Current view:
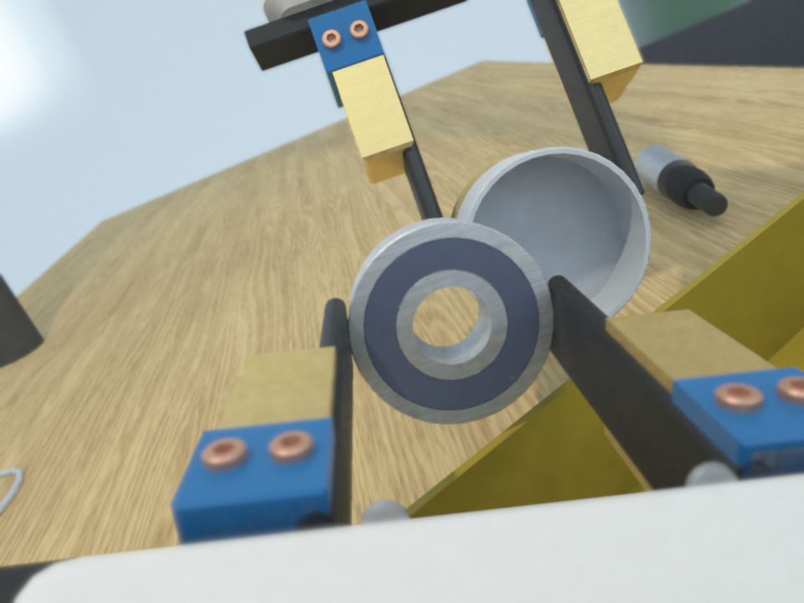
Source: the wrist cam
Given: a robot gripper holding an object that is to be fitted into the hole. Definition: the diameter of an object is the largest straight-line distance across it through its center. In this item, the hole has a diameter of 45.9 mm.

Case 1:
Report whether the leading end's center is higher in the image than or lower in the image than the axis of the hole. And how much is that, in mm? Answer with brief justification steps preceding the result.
Leading end at (443, 311), hole at (558, 245)
Gap along the axis ≈ 9.9 mm
Pushed straight in, it lands at (438, 304)
Its miss has a component of 58.3 px toward the bottom of the picture
Scale that way ≈ 3.87 px/mm
Offset = 58.3 / 3.87 = 15.1 mm
So: 15.1 mm lower

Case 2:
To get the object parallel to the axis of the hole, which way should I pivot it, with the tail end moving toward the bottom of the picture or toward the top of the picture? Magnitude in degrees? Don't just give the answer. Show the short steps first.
Leading end at (443, 311)
10 mm back along its center line: (448, 320)
If it were straight, that would be at (448, 320)
The difference has a component of 0.0 px toward the top of the picture
At about 4.32 px/mm, that's 0.0 / 4.32 = 0.0 mm
Its tail end leans asin(0.0 / 10) = 0° that way
So: 0 degrees

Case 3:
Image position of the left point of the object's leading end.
(349, 312)

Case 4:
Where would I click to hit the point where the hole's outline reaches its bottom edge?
(554, 332)

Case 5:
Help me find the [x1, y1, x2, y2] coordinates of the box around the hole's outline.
[469, 153, 645, 332]

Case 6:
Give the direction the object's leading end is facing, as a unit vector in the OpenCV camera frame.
[-0.06, -0.18, 0.98]

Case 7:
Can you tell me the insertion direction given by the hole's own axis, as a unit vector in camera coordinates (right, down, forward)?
[-0.06, -0.18, 0.98]

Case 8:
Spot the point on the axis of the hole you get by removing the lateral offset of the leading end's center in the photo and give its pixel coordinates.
(570, 249)

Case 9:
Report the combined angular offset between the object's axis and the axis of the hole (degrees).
0
